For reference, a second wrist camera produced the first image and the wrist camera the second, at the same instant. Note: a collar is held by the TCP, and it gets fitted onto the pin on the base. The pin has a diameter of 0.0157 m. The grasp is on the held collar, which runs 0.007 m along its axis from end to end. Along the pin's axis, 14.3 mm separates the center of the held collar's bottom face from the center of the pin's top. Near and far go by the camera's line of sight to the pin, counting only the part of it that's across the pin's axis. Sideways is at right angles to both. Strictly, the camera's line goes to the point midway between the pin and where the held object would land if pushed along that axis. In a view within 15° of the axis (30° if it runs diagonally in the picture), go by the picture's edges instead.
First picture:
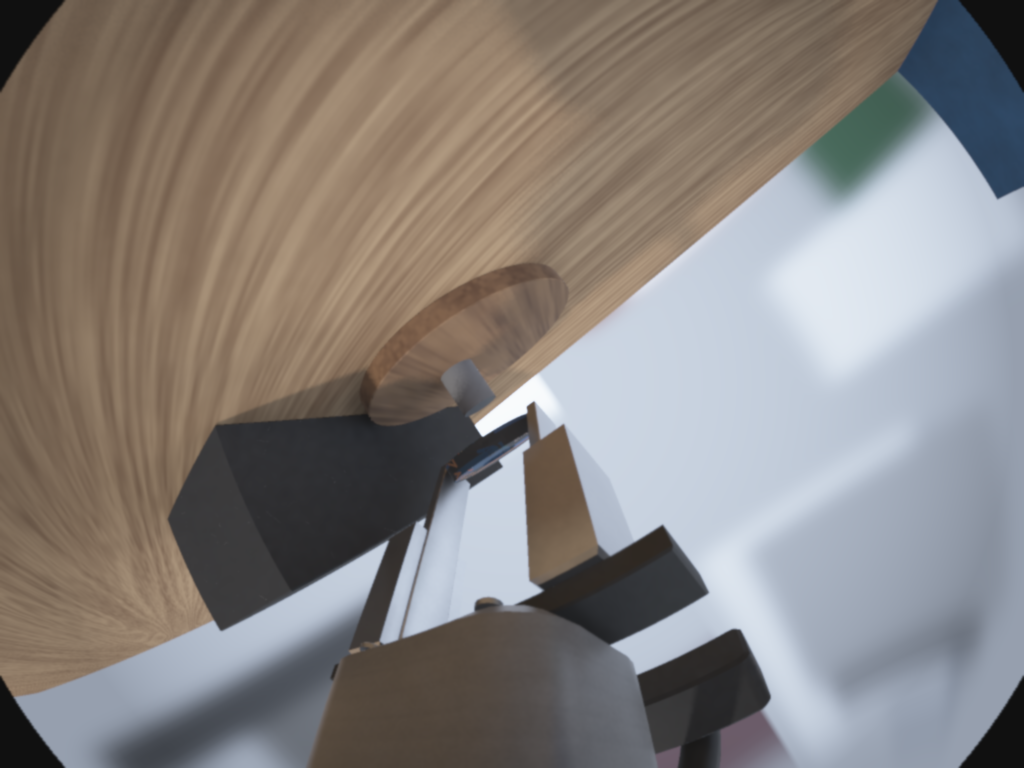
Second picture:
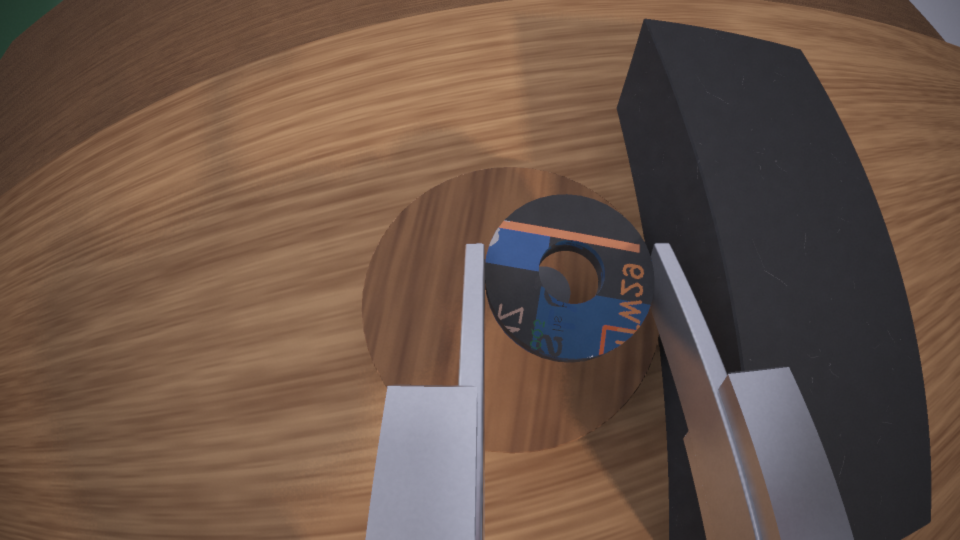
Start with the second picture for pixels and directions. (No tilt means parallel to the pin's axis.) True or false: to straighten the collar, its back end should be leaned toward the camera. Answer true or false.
false
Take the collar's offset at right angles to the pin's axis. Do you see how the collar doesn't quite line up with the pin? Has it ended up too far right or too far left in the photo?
It's ended up too far right.
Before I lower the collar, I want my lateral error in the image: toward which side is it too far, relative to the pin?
The right.
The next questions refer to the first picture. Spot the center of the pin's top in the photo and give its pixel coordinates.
(480, 406)
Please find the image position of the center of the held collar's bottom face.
(489, 441)
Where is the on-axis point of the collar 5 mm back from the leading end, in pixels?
(495, 451)
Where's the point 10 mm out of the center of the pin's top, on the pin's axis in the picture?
(493, 426)
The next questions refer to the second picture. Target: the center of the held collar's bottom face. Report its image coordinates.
(567, 280)
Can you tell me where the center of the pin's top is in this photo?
(543, 291)
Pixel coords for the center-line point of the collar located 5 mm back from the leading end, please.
(570, 274)
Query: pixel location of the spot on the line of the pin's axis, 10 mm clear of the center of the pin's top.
(547, 278)
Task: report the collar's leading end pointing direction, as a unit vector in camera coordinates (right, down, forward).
[0.02, 0.32, 0.95]
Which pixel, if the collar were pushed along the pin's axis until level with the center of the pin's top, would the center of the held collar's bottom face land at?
(559, 298)
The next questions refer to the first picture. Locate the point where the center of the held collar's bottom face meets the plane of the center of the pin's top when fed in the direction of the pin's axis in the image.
(470, 412)
